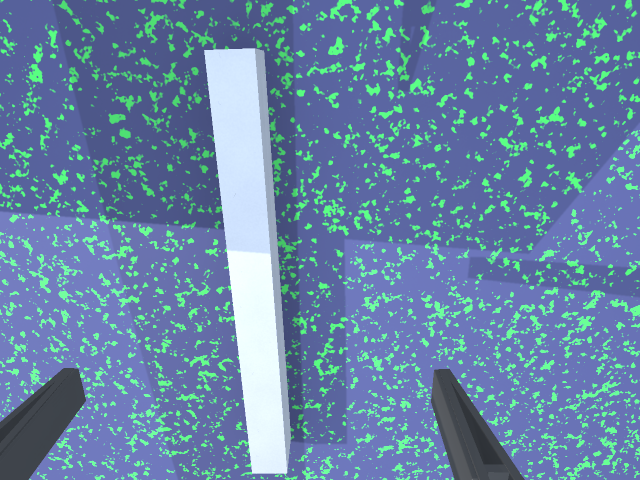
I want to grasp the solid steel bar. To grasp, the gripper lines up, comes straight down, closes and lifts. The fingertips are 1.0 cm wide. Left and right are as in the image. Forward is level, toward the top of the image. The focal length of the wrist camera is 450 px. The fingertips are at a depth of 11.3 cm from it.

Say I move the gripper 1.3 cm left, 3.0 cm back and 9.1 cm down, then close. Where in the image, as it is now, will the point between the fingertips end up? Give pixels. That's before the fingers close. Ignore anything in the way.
(262, 309)

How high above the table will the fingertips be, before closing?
0.7 cm

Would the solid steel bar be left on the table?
No.
